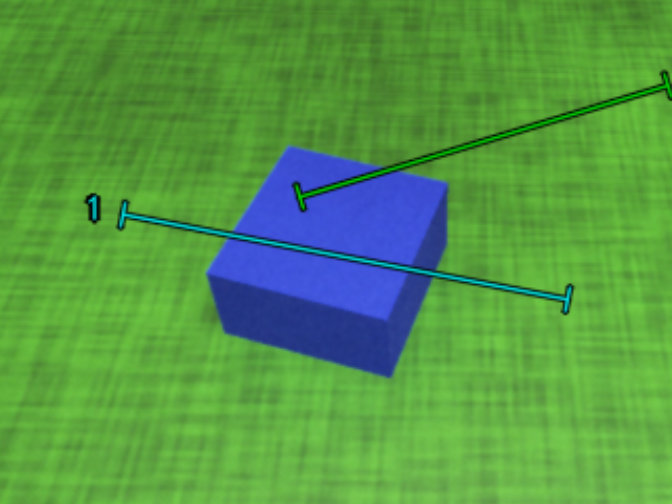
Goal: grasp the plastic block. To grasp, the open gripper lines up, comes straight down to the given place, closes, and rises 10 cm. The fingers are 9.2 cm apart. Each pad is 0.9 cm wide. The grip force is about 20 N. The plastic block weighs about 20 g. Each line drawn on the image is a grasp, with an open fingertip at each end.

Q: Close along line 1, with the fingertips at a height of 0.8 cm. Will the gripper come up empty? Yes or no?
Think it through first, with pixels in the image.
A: Open fingertips: [122, 214] and [567, 299]
Way in: clear.
The fingers overlap it by 1.0 cm from their tips.
Width at the pads: 3.4 cm
Once gripped, the pads press on it head-on.
Weight: about 20 g
Center of mass: [337, 257], 0.1 cm horizontally from the middle of where it's gripped
The pads can hold that.
Answer: No
